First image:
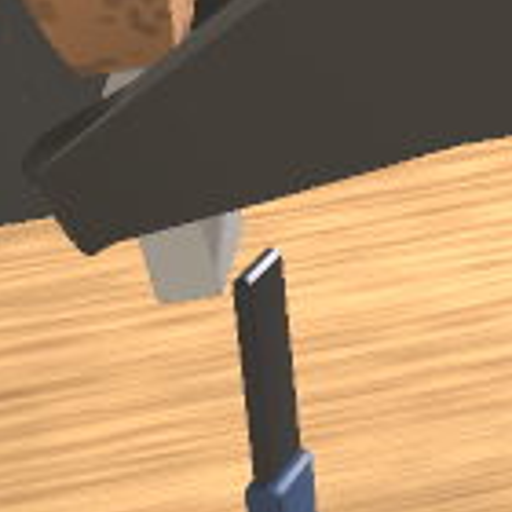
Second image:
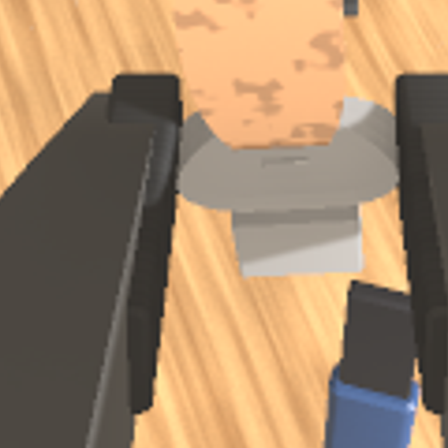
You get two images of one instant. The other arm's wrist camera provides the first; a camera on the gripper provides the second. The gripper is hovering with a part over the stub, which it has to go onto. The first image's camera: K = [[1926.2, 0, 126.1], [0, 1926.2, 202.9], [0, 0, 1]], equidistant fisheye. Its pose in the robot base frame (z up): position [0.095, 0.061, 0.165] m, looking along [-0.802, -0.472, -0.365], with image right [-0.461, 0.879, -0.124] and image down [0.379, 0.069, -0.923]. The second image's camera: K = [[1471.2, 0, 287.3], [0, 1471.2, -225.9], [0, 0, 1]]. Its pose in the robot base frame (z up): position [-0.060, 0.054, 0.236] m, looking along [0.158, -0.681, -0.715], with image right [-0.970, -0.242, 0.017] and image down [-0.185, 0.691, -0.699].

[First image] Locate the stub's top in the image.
(256, 262)
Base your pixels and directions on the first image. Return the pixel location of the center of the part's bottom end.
(202, 266)
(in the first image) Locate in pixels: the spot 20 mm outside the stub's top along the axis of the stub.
(235, 64)
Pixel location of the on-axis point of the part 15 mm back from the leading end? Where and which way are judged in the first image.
(159, 121)
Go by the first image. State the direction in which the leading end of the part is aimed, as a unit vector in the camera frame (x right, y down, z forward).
[0.27, 0.86, 0.43]
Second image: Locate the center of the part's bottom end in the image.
(302, 249)
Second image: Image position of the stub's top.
(387, 295)
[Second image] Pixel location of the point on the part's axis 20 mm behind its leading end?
(283, 125)
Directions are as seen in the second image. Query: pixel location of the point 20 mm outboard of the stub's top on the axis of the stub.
(401, 199)
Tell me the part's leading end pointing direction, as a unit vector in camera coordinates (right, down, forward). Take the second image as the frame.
[0.09, 0.78, 0.62]
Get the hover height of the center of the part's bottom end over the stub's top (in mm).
3.7 mm
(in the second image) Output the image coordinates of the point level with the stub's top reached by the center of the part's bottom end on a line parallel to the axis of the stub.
(301, 266)
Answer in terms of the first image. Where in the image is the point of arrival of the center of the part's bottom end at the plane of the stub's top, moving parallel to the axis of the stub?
(207, 302)
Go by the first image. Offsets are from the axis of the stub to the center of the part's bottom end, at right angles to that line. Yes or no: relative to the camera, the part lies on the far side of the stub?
No
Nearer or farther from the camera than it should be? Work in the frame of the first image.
nearer
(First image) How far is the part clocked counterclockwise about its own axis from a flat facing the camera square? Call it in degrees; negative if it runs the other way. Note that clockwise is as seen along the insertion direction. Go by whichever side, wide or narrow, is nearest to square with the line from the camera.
-19
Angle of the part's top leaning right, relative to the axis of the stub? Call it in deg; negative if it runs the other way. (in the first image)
-9
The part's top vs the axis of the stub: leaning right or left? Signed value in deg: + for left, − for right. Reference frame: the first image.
9
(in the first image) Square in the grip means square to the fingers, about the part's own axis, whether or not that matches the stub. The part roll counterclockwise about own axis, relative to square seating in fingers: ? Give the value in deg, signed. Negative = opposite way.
0
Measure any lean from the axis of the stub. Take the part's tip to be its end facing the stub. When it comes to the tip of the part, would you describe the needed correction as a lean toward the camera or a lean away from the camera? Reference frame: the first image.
Toward
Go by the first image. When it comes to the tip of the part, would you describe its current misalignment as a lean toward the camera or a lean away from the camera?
Away
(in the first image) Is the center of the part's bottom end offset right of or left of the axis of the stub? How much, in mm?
left, 5.0 mm
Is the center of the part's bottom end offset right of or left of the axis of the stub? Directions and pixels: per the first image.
left
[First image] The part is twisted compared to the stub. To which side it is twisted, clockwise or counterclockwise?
Counterclockwise
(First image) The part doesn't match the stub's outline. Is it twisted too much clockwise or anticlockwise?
anticlockwise
